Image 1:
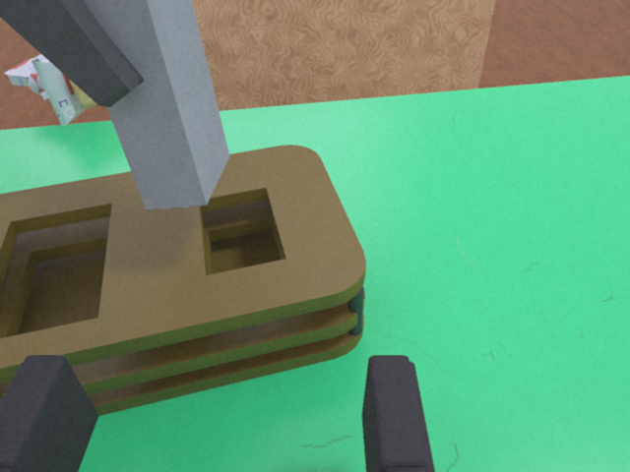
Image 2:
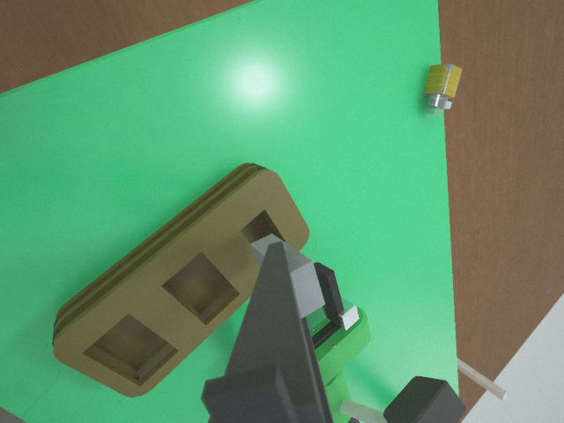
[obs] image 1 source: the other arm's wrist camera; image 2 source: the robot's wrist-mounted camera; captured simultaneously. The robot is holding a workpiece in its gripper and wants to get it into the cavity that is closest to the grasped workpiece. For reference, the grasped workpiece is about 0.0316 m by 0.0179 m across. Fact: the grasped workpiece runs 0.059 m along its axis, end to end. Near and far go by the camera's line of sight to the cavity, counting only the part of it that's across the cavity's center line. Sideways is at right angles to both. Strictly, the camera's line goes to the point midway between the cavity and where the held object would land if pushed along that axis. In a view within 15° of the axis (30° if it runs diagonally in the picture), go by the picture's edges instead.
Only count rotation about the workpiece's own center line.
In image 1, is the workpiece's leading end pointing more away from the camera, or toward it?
Away
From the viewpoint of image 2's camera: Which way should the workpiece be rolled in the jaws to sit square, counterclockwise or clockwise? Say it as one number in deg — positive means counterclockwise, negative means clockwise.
0
